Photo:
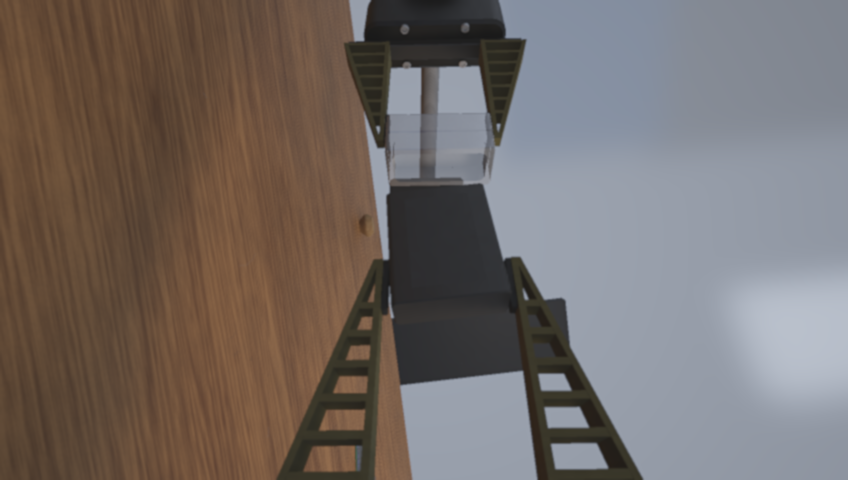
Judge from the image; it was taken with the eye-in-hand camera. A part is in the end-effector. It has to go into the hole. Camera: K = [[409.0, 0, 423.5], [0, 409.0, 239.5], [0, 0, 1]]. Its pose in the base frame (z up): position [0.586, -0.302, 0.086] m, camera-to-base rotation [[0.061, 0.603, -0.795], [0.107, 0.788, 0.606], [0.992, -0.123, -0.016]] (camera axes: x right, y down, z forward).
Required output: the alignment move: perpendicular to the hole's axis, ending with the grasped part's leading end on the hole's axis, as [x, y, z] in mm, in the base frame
[-1.5, 5.2, 2.1]
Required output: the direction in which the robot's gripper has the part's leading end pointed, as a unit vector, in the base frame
[-0.97, -0.24, -0.01]
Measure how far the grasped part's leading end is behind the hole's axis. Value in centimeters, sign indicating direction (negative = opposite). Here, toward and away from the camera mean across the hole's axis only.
-0.54
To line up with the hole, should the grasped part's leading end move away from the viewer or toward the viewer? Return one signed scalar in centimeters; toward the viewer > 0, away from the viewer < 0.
-0.54
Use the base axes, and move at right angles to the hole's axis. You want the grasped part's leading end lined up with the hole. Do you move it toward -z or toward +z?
+z
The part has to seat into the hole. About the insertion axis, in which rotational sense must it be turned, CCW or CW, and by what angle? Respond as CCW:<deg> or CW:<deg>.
CW:2
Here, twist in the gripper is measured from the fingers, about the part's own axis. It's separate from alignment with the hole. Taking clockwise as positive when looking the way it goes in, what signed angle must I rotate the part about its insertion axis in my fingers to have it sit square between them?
3°
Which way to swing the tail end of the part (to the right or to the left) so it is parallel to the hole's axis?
left
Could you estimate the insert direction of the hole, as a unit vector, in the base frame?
[-0.95, -0.30, 0.08]
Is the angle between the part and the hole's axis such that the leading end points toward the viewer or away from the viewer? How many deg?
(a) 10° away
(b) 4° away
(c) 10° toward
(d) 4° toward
b
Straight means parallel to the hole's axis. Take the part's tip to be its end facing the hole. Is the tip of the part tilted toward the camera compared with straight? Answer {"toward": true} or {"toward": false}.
{"toward": false}
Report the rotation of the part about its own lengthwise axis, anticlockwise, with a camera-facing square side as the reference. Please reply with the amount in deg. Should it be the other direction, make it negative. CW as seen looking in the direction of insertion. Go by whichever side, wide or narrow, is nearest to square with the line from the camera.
-4
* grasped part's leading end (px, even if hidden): (435, 200)
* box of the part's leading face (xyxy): [386, 182, 482, 216]
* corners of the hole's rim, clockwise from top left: (391, 154), (488, 153), (484, 180), (394, 182)
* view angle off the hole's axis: 45°
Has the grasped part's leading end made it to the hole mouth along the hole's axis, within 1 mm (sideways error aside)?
no
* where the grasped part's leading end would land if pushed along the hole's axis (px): (434, 159)
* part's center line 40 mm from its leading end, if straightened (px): (438, 288)
